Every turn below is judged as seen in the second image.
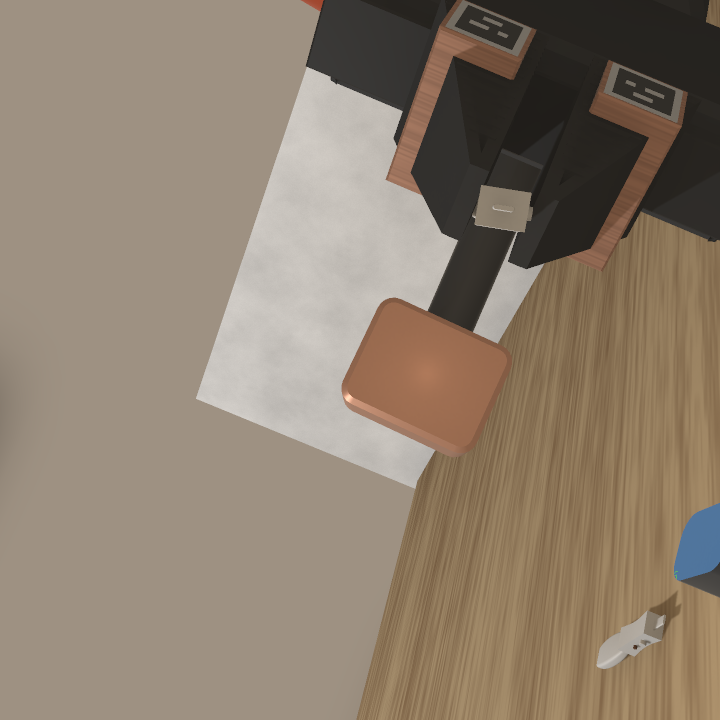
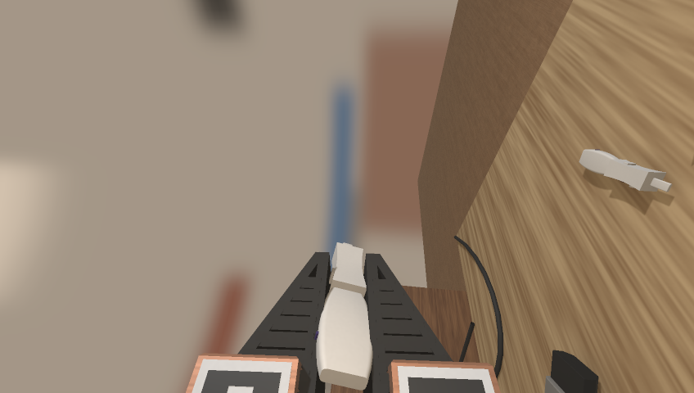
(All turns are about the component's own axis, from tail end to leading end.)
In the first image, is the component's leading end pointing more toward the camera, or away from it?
toward
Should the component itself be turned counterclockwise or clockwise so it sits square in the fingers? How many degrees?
counterclockwise, 14°
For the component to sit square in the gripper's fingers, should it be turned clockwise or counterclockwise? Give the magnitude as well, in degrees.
counterclockwise, 14°
